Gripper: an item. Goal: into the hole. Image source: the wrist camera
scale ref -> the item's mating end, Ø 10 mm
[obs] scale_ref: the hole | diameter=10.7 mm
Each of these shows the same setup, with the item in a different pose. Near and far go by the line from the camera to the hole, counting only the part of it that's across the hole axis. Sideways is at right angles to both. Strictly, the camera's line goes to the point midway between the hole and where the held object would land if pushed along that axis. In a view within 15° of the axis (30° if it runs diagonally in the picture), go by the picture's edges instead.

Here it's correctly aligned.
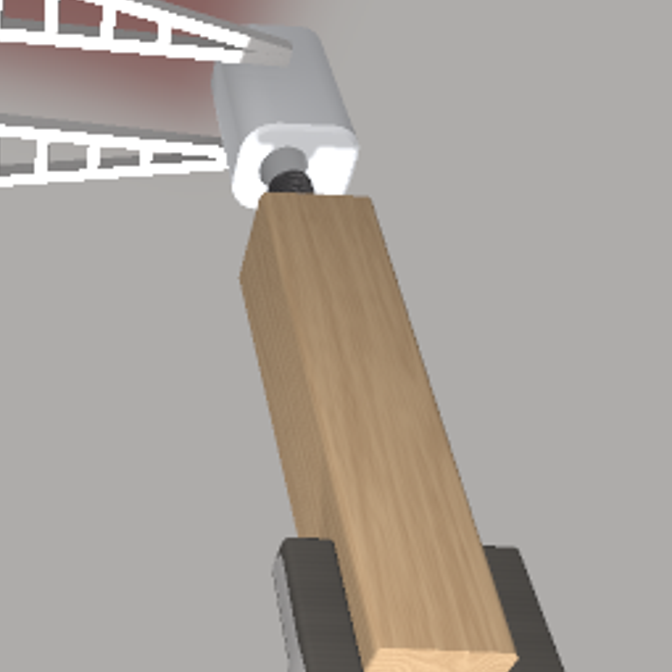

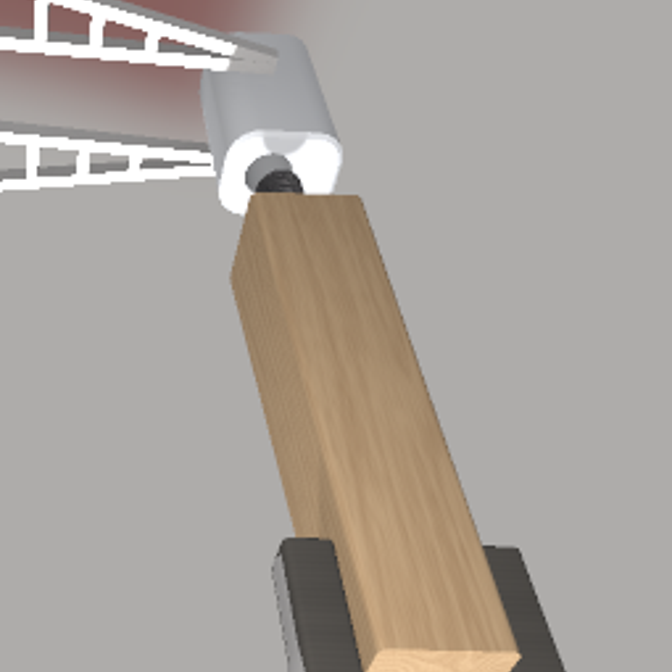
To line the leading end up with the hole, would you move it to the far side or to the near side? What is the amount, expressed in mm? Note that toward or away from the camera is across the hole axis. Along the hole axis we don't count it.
2.9 mm to the far side

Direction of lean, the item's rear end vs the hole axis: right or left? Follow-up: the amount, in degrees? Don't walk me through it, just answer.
1° right

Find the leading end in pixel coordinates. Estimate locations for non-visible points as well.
(277, 188)

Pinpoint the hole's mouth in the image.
(268, 174)

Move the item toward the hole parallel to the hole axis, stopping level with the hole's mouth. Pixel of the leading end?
(271, 162)

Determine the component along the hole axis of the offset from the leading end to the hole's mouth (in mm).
10.4

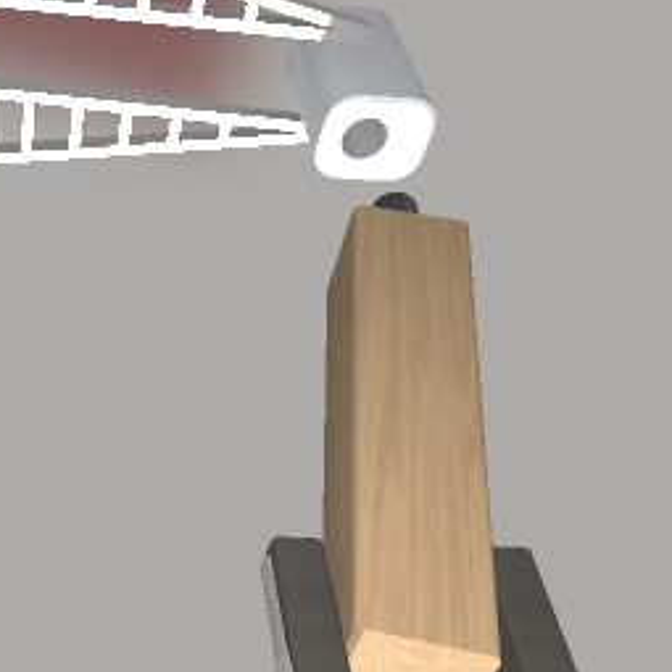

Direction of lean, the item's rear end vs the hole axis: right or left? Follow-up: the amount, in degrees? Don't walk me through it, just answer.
9° left

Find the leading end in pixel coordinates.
(393, 211)

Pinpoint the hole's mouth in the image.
(364, 138)

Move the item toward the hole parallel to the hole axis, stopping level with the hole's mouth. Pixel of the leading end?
(365, 138)

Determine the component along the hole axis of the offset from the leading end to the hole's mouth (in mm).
29.9
